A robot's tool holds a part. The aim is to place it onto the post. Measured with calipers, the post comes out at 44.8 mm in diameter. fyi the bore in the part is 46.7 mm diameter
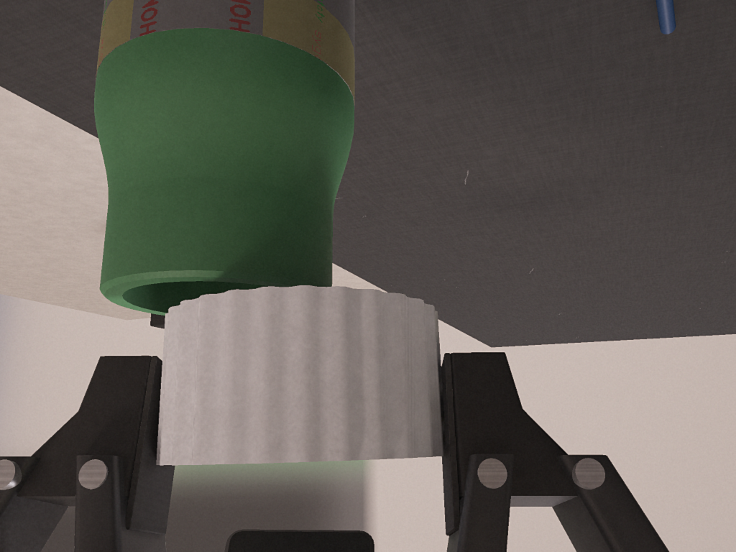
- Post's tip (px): (220, 302)
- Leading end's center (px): (304, 319)
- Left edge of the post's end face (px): (107, 299)
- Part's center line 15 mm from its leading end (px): (304, 398)
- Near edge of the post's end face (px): (212, 277)
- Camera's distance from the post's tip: 12.6 cm
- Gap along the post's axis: 4.1 mm
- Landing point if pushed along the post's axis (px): (304, 299)
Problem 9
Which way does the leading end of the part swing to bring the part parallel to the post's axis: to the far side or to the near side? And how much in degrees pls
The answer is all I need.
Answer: 2.2° to the near side
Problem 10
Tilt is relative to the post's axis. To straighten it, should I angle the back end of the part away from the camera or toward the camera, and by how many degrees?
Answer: Away from the camera, 2.2 degrees
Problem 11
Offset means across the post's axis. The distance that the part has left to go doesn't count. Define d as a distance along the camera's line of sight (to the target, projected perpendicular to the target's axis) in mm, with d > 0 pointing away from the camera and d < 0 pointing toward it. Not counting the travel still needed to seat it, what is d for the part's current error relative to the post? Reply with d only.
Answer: -5.7
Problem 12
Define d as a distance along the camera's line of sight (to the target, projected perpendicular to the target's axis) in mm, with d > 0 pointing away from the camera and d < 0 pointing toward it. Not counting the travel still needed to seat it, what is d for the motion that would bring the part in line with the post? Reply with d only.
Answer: 5.7
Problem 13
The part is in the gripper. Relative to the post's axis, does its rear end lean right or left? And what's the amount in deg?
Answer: 1.1° right
